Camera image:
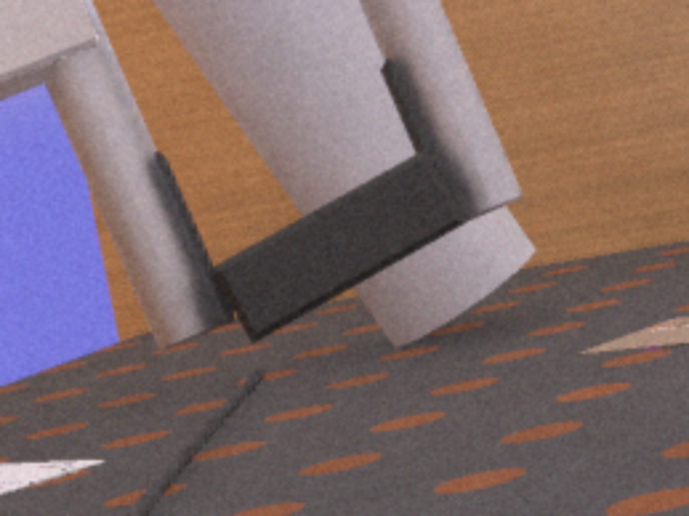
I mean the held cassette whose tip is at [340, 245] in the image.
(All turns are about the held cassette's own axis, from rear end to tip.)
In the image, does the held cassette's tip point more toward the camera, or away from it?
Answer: toward
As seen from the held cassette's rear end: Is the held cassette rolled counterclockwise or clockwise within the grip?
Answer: clockwise
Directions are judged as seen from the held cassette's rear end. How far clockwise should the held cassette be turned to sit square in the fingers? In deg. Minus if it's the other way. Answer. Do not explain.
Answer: -6
